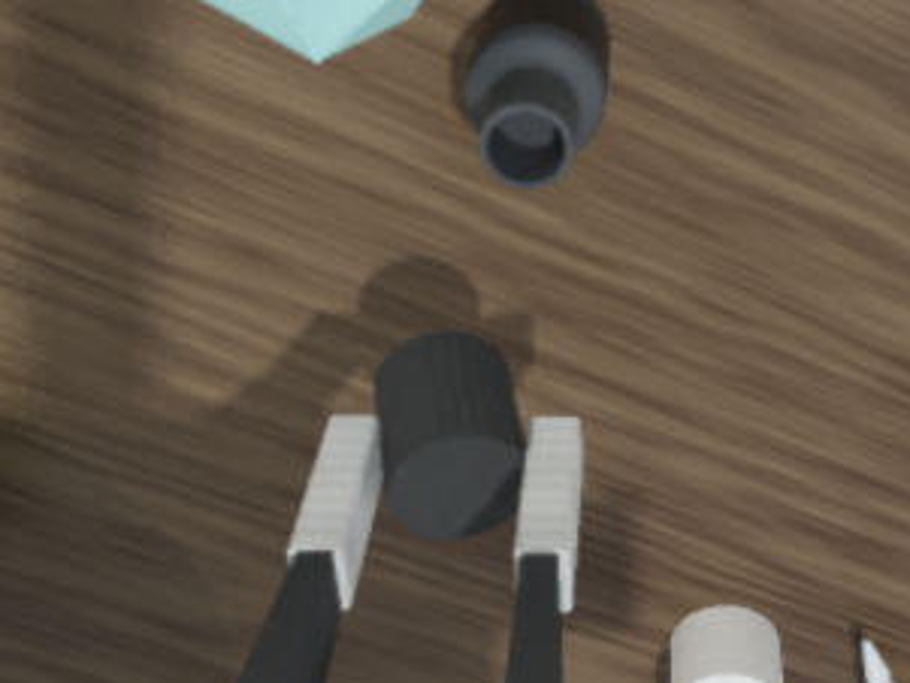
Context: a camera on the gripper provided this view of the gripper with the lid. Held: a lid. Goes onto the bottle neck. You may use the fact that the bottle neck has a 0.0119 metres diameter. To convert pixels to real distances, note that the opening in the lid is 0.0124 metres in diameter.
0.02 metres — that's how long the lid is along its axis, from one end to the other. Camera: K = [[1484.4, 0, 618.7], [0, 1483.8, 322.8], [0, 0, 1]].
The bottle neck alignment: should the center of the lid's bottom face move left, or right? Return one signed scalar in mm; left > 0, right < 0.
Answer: -4.6

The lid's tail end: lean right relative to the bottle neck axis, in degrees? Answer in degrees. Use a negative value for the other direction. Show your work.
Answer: Leading end at [442, 382]
10 mm back along its center line: [450, 433]
If it were straight, that would be at [432, 427]
The difference has a component of 19.4 px right
At about 7.79 px/mm, that's 19.4 / 7.79 = 2.5 mm
Its tail end leans asin(2.5 / 10) = 14° that way, so its leading end points left
So: 14

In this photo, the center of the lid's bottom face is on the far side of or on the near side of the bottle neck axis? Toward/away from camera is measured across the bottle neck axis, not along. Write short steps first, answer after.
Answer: Leading end at [442, 382], bottle neck at [526, 148]
Gap along the axis ≈ 2.5 mm
Pushed straight on, it lands at [444, 372]
Its miss has a component of 234.7 px to the far side
Scale that way ≈ 6.57 px/mm
Offset = 234.7 / 6.57 = 35.7 mm
So: far side

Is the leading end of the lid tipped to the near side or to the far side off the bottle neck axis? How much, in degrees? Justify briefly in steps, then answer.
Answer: Leading end at [442, 382]
10 mm back along its center line: [450, 433]
If it were straight, that would be at [432, 427]
The difference has a component of 4.0 px to the far side
At about 6.12 px/mm, that's 4.0 / 6.12 = 0.7 mm
Its tail end leans asin(0.7 / 10) = 4° that way, so its leading end points to the near side
So: near side, 4°

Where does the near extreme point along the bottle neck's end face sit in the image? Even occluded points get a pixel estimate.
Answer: [535, 105]

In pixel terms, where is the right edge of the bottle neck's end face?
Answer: [573, 158]

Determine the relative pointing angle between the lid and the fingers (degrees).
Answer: 15°

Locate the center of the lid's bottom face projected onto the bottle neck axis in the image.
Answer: [524, 157]
